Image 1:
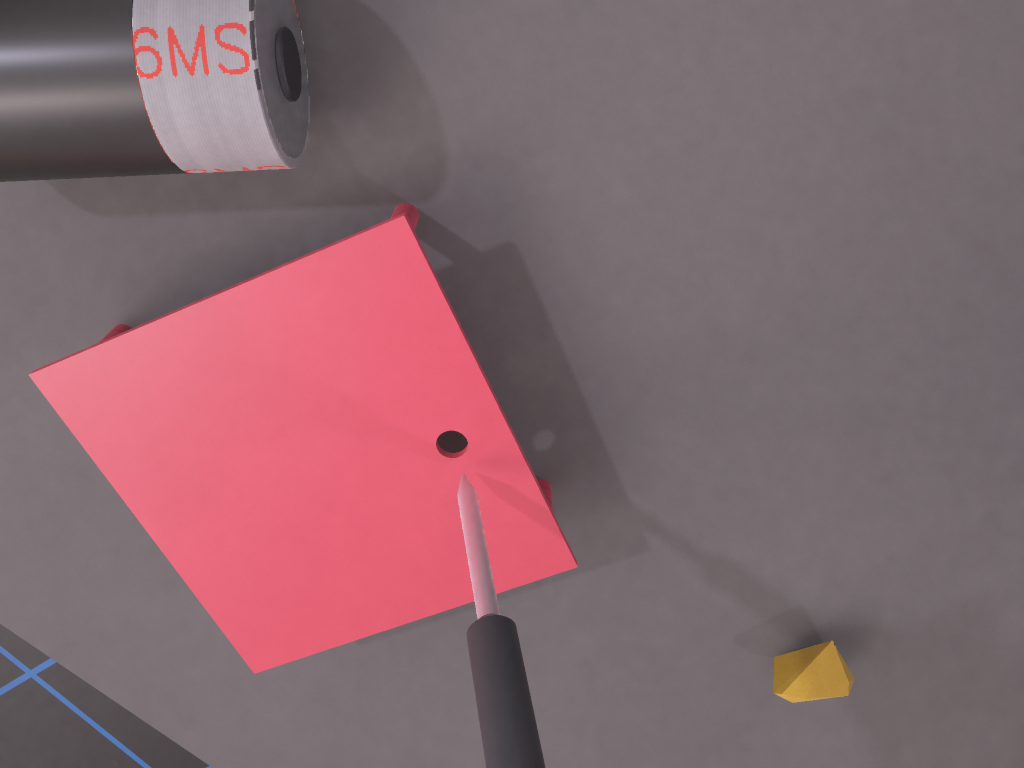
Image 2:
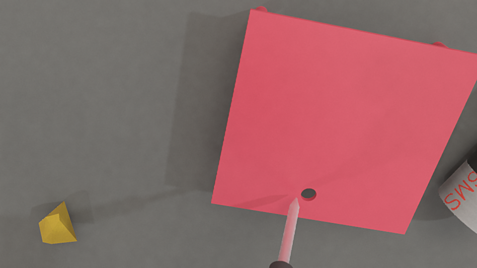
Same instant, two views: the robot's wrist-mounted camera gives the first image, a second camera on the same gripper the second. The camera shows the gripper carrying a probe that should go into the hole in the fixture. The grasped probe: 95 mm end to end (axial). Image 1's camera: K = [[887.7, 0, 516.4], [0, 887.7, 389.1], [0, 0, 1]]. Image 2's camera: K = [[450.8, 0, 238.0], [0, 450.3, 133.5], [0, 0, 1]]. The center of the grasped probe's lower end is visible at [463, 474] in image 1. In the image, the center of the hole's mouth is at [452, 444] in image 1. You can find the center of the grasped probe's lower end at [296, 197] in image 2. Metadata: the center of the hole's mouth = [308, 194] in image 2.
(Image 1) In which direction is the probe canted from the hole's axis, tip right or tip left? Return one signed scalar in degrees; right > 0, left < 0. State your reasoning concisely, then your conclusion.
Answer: Tip at [463, 474]
50 mm back along its center line: [504, 703]
If it were straight, that would be at [442, 670]
The difference has a component of 66.9 px right
At about 7.0 px/mm, that's 66.9 / 7.0 = 9.6 mm
Its rear end leans asin(9.6 / 50) = 11° that way, so its tip points left
Final answer: -11

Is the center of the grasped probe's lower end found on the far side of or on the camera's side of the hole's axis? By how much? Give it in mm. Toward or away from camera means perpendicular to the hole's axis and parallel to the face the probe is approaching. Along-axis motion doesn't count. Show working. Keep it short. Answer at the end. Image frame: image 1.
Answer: Image 1: tip at [463, 474], hole at [452, 444]
Image 2: tip at [296, 197], hole at [308, 194]
Let g be the gap along the axis, d the offset away from image 1's camera, and s the offset to the right in image 1
s ≈ 2.9 mm
In image 1 it looks 5.4 mm out along the axis: 0.52 g + 0.85 d - 0.01 s = 5.4
In image 2 it looks 0.2 mm out along the axis: 0.59 g - 0.67 d + 0.45 s = 0.2
Solving: g = 3.2 mm, d = 4.4 mm
Final answer: far side, 4.4 mm

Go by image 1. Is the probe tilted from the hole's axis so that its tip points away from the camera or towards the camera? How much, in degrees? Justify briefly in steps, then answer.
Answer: If it were straight, the probe would be seen about 33° from end-on
It's seen about 42° from end-on
Its rear end leans 42 - 33 = 9° away from the camera, so its tip points towards the camera
Final answer: towards, 9 degrees
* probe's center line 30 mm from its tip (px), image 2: [284, 254]
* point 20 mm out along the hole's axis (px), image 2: [316, 227]
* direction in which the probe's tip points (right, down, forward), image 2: [0.23, -0.50, 0.84]
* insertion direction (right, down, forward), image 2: [0.01, -0.46, 0.89]
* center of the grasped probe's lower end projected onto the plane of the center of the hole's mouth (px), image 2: [295, 192]
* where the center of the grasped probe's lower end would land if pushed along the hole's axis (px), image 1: [464, 465]
